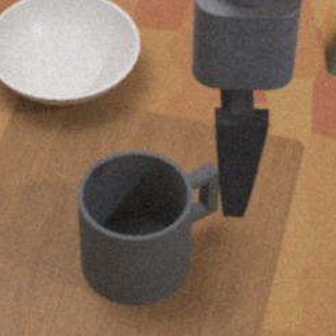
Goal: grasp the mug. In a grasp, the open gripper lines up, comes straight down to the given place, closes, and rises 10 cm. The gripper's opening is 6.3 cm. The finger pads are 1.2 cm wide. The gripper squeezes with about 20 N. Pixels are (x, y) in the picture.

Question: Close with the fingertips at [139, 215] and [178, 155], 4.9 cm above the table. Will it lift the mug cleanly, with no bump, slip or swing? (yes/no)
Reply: yes
